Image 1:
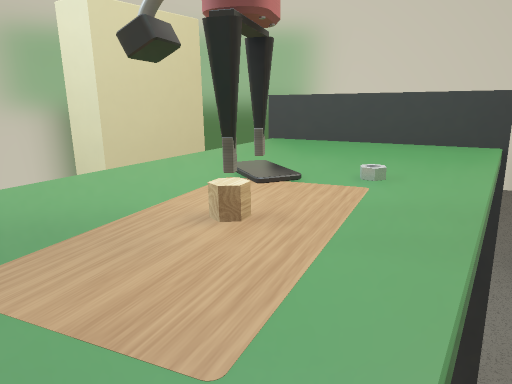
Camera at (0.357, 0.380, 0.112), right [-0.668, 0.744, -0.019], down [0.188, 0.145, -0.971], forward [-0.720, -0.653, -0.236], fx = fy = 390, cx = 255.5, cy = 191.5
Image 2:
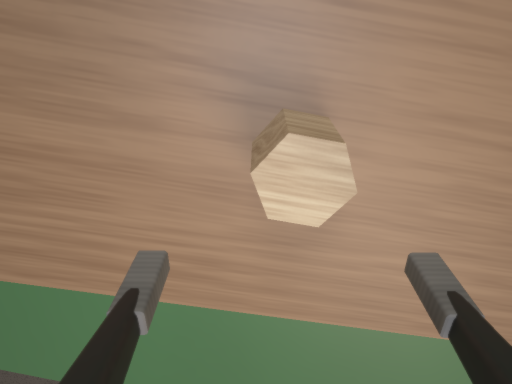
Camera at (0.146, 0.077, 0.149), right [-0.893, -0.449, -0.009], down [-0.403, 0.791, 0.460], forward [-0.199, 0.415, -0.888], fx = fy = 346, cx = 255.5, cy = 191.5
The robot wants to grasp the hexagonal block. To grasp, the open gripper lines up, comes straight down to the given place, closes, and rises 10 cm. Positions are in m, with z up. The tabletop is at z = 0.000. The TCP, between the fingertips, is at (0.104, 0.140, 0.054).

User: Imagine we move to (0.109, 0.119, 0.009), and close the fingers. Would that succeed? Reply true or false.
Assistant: true

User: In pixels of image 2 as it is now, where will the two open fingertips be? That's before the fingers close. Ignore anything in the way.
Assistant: (199, 154) and (386, 155)

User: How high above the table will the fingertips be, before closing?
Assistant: 0.009 m
